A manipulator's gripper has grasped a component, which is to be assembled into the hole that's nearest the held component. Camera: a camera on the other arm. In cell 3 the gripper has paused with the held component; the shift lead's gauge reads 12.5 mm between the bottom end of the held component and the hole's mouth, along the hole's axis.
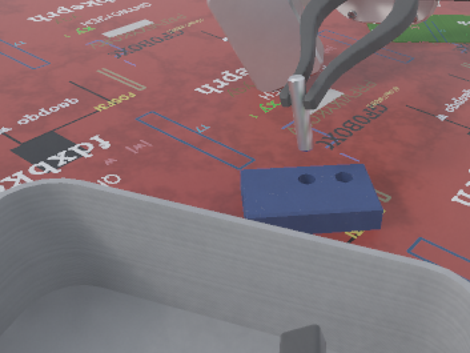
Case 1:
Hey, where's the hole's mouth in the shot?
x=306, y=179
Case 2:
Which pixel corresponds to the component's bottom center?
x=306, y=149
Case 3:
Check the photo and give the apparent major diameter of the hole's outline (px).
18 px
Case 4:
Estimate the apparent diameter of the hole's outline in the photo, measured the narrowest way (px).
10 px
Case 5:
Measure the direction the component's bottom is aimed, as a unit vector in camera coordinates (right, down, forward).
[0.13, 0.88, 0.45]
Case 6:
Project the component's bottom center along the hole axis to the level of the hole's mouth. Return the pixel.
x=305, y=173
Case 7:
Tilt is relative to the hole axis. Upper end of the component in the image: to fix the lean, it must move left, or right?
right
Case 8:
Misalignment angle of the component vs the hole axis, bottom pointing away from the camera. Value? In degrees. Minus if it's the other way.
-8
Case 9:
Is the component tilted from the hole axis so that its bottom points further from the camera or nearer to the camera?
Nearer
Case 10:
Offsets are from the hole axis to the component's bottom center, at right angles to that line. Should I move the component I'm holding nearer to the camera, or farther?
I should move it nearer.
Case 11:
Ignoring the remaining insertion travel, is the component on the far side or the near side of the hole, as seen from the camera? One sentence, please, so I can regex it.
It is on the far side.
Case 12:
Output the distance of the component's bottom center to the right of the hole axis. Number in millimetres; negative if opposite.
-1
